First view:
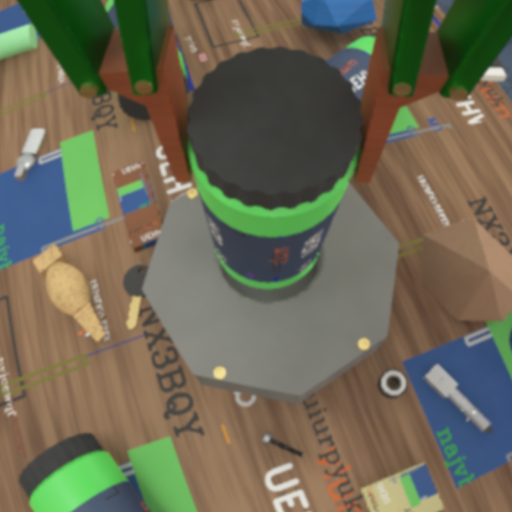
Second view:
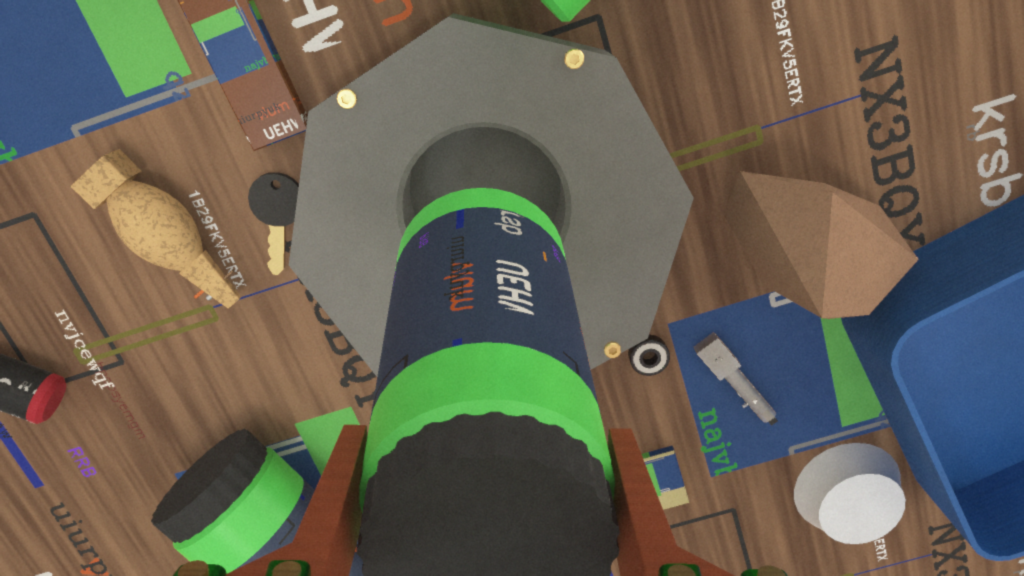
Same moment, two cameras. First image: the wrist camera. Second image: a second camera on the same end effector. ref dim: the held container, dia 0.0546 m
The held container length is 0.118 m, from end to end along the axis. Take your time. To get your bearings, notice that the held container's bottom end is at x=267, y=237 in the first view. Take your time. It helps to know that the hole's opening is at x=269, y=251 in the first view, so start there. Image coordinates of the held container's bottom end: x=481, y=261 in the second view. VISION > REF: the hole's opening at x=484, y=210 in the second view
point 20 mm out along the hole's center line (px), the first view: x=268, y=235
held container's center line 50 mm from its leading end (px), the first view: x=269, y=200
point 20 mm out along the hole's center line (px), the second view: x=483, y=226
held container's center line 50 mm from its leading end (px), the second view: x=483, y=350
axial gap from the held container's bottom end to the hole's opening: 33.4 mm
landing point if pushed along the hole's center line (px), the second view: x=483, y=230
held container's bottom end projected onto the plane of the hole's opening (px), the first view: x=268, y=264

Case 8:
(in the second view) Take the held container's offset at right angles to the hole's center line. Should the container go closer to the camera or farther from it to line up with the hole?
Closer

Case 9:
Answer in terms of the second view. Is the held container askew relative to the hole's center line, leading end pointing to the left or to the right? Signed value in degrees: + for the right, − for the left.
-2

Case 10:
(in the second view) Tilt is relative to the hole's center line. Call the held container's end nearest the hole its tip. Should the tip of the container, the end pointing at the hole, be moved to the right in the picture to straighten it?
Yes

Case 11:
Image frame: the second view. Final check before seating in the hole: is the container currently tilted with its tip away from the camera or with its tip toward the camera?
It is tilted with its tip 9° toward the camera.

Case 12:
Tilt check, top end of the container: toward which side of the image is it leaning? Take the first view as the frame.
Right

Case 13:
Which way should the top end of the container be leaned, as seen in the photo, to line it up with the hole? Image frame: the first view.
Left

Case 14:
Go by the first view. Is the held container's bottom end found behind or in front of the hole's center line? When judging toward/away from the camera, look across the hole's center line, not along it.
in front

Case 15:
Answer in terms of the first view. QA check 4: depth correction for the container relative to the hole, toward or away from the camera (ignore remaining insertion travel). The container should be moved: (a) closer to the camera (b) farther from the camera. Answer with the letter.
b
